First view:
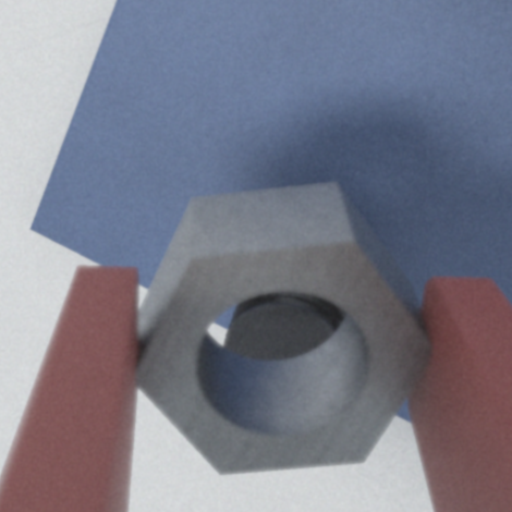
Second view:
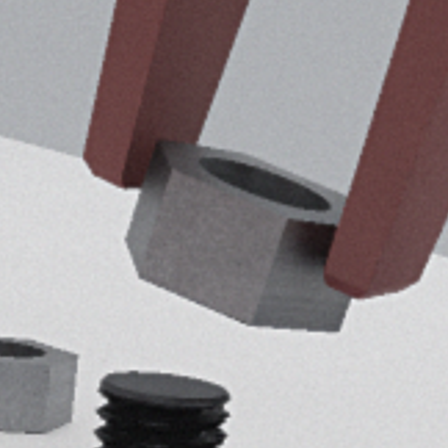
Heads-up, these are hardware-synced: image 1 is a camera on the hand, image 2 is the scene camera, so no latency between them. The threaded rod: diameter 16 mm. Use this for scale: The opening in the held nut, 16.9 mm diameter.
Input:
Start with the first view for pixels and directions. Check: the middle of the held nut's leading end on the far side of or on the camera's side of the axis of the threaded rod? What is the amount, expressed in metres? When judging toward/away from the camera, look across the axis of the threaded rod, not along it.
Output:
Camera's side, 0.014 m
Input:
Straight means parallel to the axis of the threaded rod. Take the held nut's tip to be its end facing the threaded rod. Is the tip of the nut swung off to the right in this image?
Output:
No.
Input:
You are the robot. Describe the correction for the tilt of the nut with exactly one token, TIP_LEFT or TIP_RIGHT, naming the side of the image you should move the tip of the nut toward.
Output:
TIP_RIGHT
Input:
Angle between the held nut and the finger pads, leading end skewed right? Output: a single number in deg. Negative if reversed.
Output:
0
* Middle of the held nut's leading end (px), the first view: [273, 296]
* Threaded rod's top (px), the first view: [282, 360]
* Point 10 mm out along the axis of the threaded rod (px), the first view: [268, 404]
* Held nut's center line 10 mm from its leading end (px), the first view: [280, 346]
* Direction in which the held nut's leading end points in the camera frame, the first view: [0.02, -0.50, 0.86]
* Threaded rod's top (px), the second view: [166, 384]
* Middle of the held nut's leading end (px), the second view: [230, 288]
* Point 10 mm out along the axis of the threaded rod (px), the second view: [175, 300]
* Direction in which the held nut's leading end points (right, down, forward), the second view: [-0.34, 0.88, 0.34]
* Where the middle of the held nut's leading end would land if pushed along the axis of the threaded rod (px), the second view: [220, 371]
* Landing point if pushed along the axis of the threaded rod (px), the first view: [288, 255]
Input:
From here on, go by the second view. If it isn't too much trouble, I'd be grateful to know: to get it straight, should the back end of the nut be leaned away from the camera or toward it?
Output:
Away
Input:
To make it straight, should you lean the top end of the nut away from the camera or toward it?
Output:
away
